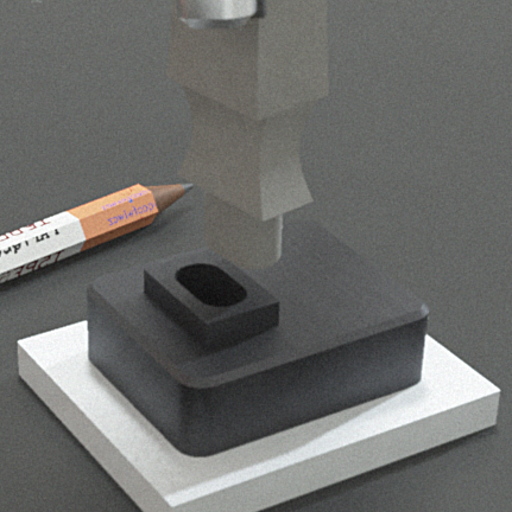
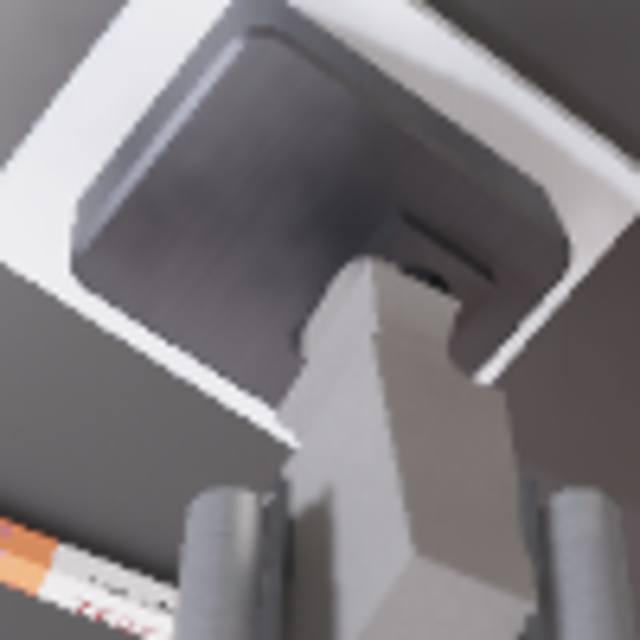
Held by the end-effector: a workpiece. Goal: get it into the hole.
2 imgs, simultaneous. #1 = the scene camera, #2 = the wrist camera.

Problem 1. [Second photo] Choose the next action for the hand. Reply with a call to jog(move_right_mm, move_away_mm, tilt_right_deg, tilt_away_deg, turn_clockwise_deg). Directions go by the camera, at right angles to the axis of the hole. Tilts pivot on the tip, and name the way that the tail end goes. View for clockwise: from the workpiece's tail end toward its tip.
jog(3.7, 4.1, 1, 0, 9)

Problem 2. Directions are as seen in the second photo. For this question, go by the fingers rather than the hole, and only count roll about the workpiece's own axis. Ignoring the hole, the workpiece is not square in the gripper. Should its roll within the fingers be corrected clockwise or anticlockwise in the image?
Anticlockwise

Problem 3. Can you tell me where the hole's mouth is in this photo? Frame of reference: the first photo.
[210, 284]

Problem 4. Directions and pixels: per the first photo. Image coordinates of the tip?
[242, 250]

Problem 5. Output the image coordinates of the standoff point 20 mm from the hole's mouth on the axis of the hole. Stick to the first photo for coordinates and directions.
[213, 165]

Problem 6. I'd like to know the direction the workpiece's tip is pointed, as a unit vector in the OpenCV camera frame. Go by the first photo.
[0.02, 0.86, 0.52]

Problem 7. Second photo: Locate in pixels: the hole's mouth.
[395, 321]

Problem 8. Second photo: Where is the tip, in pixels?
[355, 312]

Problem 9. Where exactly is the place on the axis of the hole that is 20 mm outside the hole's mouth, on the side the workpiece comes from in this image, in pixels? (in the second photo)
[419, 416]

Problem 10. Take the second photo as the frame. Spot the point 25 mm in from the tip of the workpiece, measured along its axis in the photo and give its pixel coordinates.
[379, 439]

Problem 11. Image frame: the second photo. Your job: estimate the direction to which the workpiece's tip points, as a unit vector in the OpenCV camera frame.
[-0.10, -0.45, 0.89]

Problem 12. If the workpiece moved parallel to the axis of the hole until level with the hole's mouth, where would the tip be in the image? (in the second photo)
[351, 294]

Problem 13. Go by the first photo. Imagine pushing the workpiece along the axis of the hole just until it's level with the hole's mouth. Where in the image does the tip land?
[241, 274]

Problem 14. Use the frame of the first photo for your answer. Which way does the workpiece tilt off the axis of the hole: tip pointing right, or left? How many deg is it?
0 degrees

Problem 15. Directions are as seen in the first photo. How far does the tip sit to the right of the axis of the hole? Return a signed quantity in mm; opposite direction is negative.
4.5
